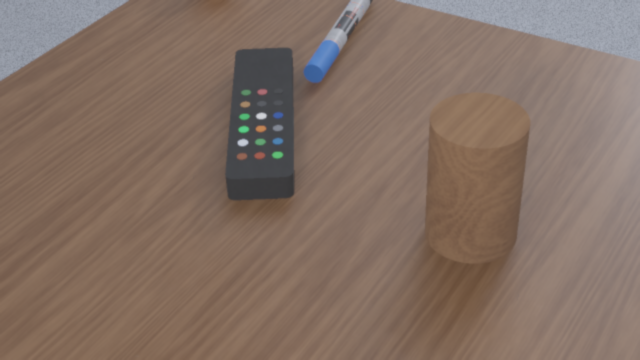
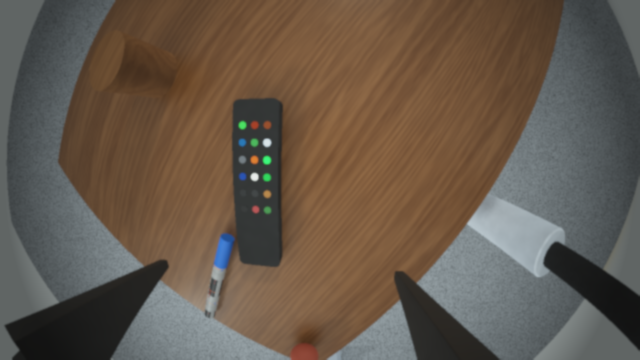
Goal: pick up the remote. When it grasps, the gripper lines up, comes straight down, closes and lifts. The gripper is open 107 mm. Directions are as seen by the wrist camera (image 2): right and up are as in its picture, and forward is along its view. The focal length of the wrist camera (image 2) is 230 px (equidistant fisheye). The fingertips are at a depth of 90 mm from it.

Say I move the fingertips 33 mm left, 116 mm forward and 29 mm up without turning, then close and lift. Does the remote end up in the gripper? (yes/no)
no
